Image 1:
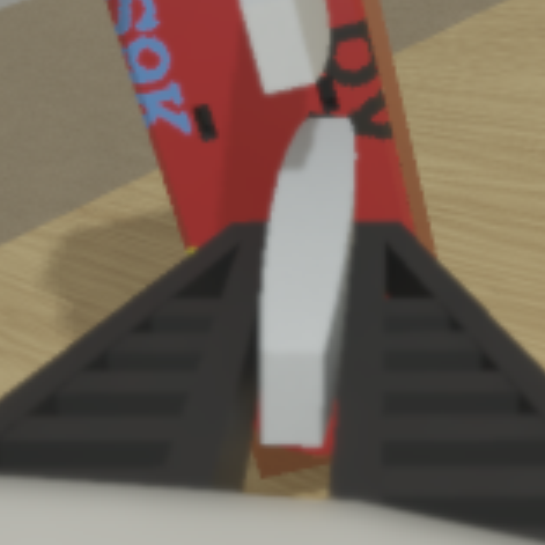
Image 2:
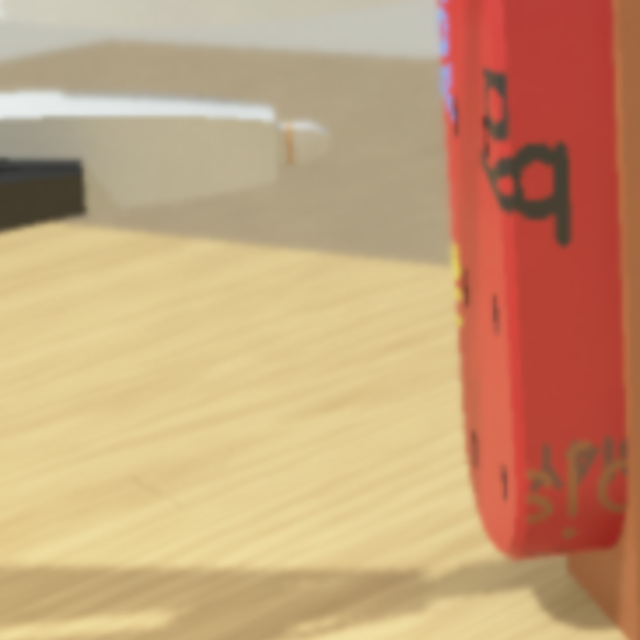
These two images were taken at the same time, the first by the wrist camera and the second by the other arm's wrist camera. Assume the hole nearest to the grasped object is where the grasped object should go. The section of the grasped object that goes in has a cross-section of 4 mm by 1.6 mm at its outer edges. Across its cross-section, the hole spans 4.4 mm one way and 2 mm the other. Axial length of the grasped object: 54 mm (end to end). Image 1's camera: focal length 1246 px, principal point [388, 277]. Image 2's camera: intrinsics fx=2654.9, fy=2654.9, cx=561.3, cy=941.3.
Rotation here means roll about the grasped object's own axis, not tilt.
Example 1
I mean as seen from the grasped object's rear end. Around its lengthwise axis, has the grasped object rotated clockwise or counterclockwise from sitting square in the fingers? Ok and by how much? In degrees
3° clockwise
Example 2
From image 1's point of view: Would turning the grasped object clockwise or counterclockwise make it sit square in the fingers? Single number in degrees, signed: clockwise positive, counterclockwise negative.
-3
